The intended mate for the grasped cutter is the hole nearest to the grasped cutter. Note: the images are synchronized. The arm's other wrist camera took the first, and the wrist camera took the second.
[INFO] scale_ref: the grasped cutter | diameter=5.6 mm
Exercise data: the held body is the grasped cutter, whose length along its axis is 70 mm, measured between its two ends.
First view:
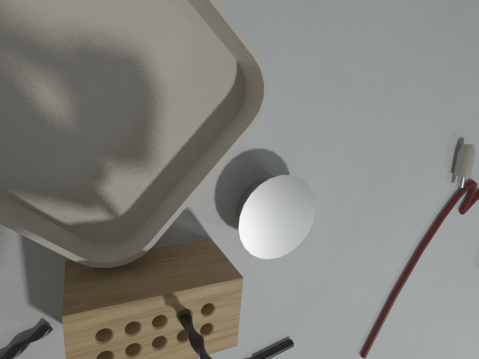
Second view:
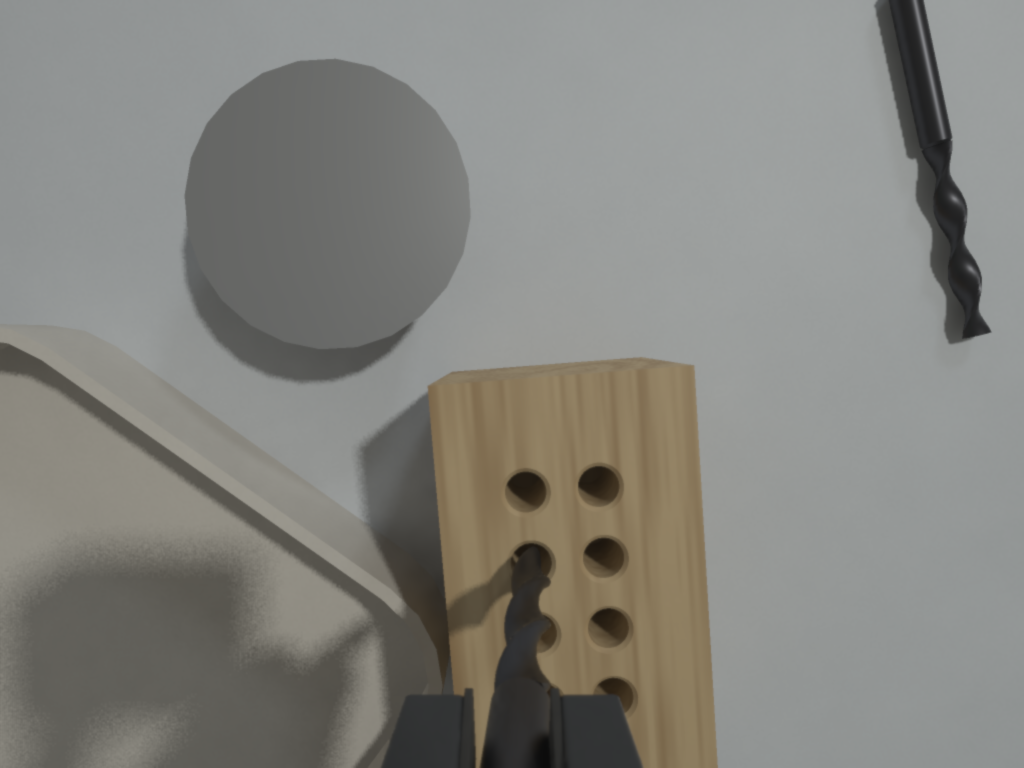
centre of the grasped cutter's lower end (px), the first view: (184,316)
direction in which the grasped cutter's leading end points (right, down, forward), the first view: [-0.45, -0.22, 0.86]
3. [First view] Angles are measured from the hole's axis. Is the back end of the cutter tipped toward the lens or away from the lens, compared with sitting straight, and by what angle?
Toward the lens, 3°
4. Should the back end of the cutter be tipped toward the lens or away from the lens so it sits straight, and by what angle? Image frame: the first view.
Away from the lens, 3°
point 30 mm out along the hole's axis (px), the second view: (539,660)
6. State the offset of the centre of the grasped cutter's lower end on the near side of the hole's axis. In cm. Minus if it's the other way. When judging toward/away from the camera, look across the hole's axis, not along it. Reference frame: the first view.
0.0
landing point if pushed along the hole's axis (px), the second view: (532,563)
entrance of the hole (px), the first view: (184,315)
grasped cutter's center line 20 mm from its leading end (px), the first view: (200,347)
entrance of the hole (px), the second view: (531,564)
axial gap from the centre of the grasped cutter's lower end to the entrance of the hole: 0.0 cm
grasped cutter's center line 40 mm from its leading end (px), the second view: (520,712)
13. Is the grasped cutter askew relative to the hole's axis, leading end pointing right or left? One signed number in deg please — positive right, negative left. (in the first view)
-2
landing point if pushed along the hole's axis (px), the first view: (184,316)
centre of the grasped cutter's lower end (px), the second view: (532,564)
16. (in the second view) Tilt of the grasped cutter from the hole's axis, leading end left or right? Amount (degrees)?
right, 3°
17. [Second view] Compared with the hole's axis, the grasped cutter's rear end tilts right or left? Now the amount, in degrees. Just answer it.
left, 3°
